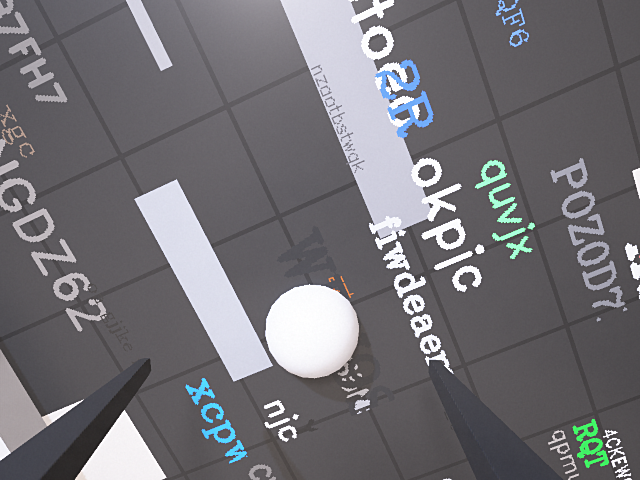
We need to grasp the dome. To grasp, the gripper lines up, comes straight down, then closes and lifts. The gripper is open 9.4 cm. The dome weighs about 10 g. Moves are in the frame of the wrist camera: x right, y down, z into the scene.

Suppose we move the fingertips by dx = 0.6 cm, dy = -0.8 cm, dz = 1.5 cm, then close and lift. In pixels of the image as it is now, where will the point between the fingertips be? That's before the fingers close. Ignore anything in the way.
(309, 331)

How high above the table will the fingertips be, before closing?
2.2 cm

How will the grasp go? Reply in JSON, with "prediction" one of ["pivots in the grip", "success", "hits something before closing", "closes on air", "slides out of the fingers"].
{"prediction": "closes on air"}

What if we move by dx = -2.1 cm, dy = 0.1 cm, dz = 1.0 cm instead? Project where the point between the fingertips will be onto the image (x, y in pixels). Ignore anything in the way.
(233, 358)

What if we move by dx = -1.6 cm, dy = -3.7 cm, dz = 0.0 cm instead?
(241, 254)
